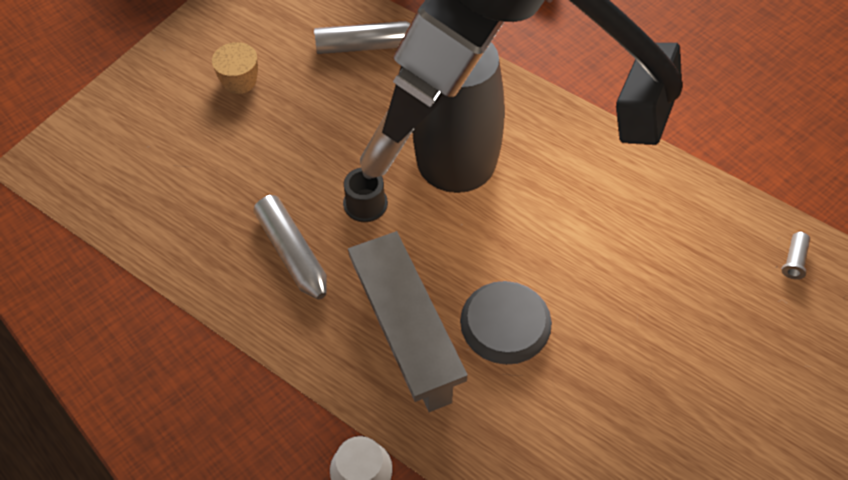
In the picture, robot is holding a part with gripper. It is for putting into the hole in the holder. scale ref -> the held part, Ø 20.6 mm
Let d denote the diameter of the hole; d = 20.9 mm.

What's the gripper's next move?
Swing the part's upper end 23° left, pivoting on its tip. Move the part 3.5 mm left and 1.1 mm farther from the camera. Then guide it straight in.
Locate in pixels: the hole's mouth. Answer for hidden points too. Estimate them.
(363, 183)
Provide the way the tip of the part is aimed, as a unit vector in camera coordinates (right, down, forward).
[-0.38, 0.51, 0.77]
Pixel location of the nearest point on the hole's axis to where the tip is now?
(362, 173)
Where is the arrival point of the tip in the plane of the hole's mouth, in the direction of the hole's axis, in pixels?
(368, 183)
